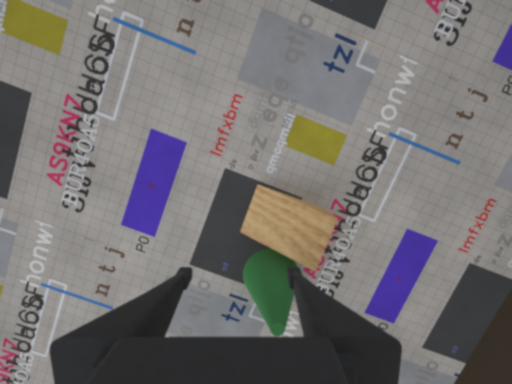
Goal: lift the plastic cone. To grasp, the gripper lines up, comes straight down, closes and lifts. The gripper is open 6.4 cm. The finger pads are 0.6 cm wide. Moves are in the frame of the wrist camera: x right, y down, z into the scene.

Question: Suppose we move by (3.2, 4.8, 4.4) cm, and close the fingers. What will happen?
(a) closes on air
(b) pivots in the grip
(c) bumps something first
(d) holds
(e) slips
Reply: d

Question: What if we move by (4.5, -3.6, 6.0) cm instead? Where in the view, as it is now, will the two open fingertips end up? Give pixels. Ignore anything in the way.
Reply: (257, 212) and (327, 212)

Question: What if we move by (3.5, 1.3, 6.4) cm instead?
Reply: (247, 264) and (315, 264)
